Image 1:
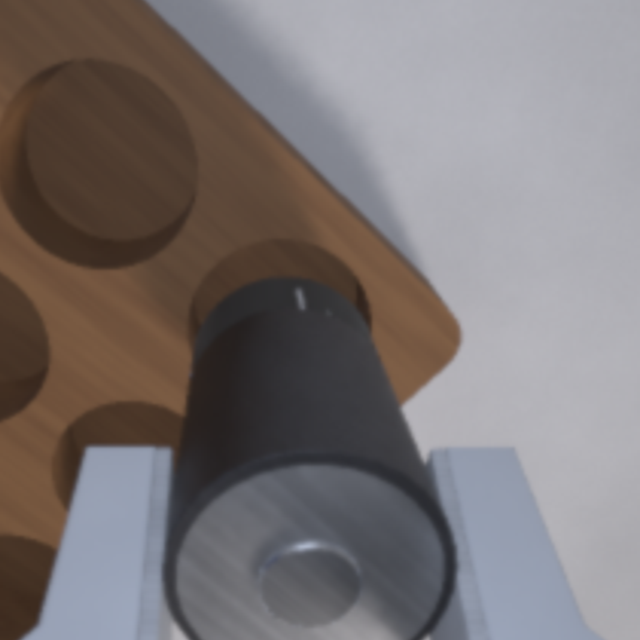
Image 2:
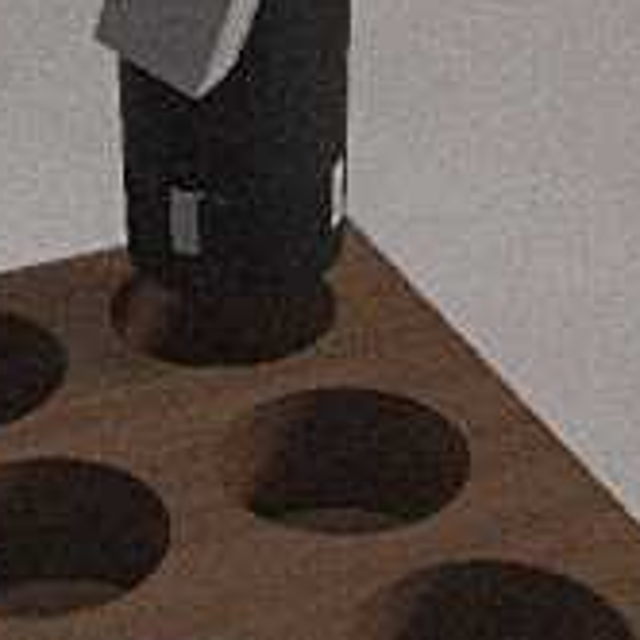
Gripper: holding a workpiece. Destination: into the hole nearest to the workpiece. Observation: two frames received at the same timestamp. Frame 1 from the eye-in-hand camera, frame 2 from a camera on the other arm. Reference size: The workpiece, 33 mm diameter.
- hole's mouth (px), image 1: (279, 330)
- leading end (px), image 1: (282, 364)
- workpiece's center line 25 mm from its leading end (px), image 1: (290, 428)
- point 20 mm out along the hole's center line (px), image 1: (284, 372)
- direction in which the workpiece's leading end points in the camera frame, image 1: [0.00, -0.45, 0.89]
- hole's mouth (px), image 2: (223, 306)
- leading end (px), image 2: (235, 245)
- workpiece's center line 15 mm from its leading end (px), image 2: (234, 155)
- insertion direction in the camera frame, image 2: [0.06, 0.77, 0.63]
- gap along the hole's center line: 11 mm
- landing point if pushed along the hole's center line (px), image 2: (236, 309)
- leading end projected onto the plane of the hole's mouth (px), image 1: (280, 341)
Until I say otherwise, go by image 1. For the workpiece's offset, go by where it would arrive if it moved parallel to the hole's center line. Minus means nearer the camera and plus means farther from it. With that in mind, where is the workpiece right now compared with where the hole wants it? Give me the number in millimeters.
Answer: +2 mm
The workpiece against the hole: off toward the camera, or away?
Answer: away
